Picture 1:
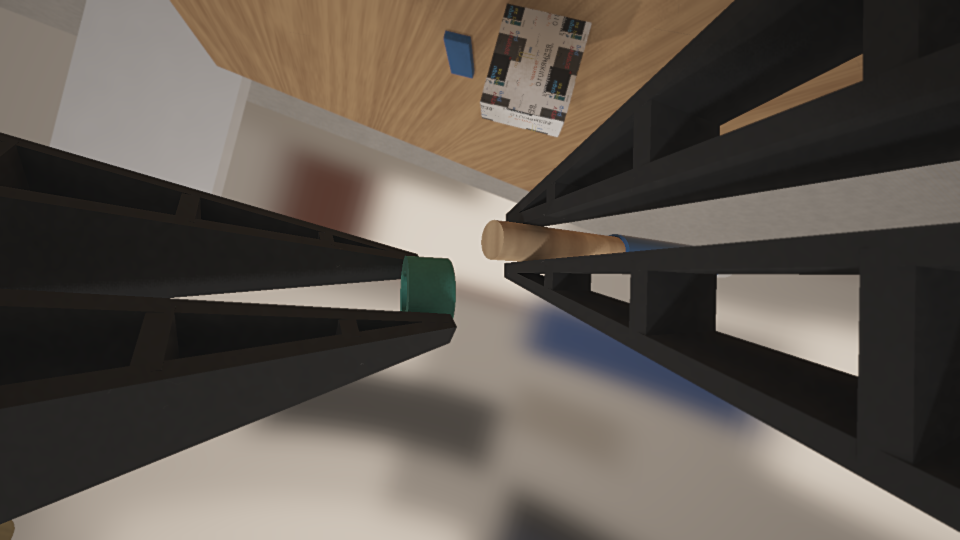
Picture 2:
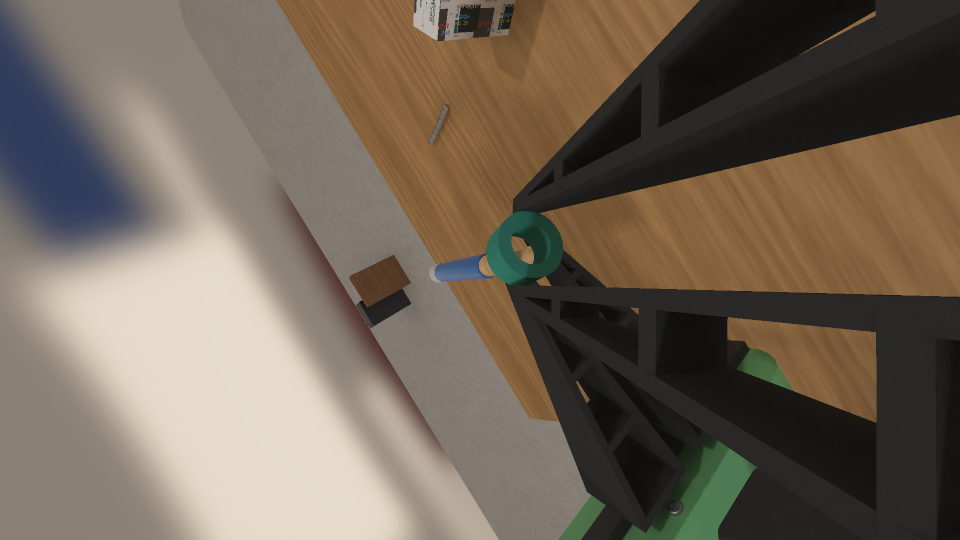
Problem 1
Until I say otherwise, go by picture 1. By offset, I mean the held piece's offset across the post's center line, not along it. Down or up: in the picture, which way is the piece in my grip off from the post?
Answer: down

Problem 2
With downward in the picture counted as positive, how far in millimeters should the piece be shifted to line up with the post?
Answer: -14.3 mm

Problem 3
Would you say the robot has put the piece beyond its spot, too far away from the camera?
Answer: Yes

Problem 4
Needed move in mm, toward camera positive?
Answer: 8.9 mm

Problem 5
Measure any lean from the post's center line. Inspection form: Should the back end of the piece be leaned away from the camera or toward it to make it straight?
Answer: The back end should be leaned 14° toward the camera.

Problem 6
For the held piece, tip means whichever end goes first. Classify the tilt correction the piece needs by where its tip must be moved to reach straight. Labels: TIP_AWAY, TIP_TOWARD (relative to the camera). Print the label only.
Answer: TIP_AWAY
